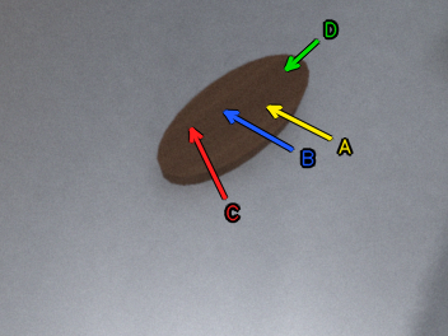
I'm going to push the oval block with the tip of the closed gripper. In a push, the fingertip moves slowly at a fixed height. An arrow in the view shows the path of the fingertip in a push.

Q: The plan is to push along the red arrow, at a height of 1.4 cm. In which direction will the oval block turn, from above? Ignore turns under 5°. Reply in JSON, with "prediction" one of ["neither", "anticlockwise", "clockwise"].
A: {"prediction": "clockwise"}
